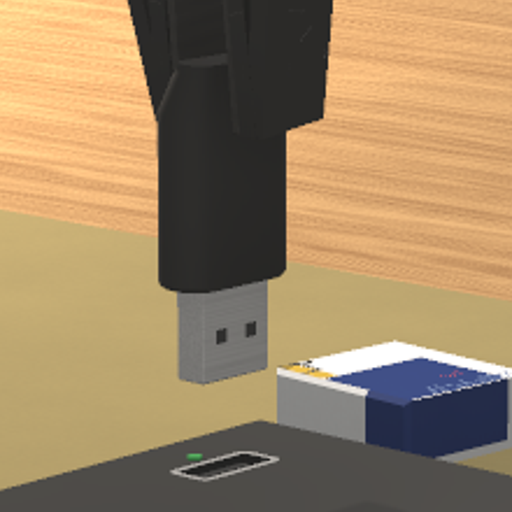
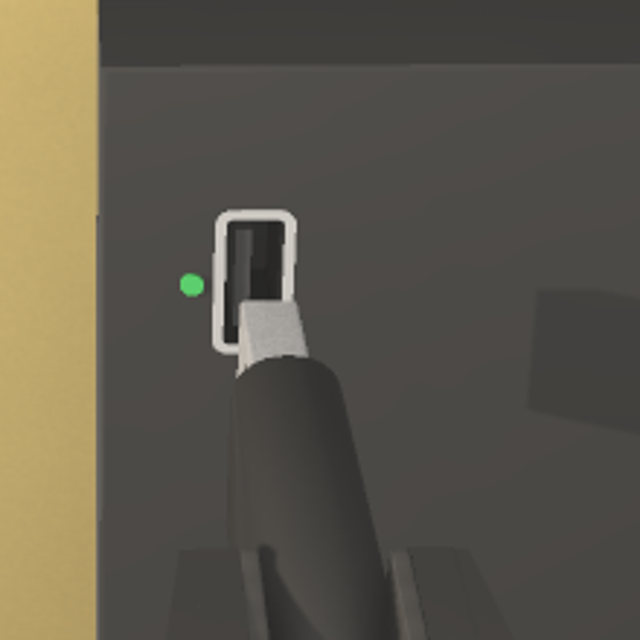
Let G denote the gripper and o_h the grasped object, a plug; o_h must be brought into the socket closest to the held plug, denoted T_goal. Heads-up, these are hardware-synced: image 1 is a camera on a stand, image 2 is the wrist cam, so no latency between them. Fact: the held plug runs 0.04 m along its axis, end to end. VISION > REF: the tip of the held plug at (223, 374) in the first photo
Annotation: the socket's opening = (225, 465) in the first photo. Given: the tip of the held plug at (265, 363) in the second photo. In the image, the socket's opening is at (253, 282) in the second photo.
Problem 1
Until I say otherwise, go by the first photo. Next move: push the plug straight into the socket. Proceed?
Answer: Yes. It's lined up and straight, so guide it straight in.
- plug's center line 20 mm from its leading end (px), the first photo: (222, 217)
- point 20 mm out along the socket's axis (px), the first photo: (223, 310)
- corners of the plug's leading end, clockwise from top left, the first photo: (176, 379), (242, 363), (269, 369), (203, 385)
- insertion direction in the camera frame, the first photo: [-0.02, 0.97, 0.25]
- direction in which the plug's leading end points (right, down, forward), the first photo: [-0.02, 0.97, 0.25]
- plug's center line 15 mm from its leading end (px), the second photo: (286, 483)
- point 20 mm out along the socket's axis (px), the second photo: (279, 426)
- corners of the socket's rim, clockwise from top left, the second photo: (226, 219), (285, 219), (279, 344), (222, 344)
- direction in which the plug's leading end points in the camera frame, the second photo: [0.00, -0.38, 0.93]
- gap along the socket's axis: 12 mm
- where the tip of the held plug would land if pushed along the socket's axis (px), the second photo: (251, 283)
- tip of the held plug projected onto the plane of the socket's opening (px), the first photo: (224, 465)
